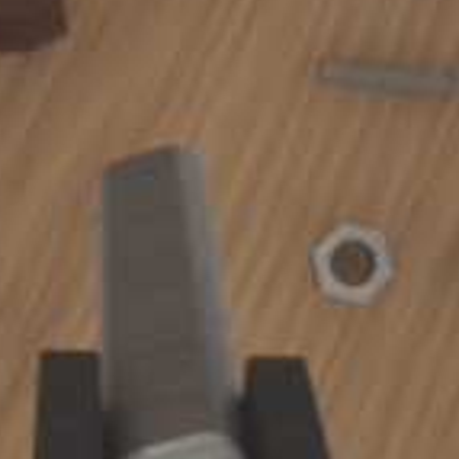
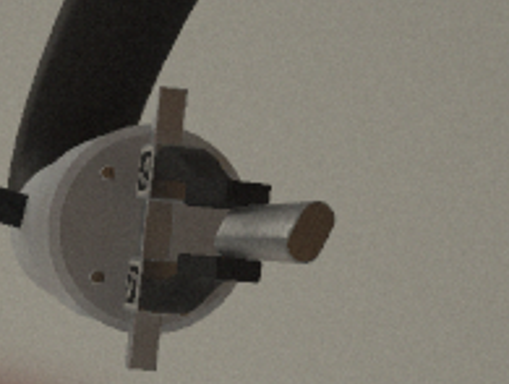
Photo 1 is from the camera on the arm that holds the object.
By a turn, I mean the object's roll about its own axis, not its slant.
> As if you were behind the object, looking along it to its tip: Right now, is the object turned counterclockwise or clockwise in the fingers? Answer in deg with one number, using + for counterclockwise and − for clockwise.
21.4
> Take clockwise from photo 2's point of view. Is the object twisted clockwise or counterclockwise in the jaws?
Clockwise
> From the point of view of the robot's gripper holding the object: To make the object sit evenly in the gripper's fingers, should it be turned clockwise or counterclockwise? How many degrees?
Clockwise, 21.4°
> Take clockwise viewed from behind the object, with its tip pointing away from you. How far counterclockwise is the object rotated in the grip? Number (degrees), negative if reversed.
21.4
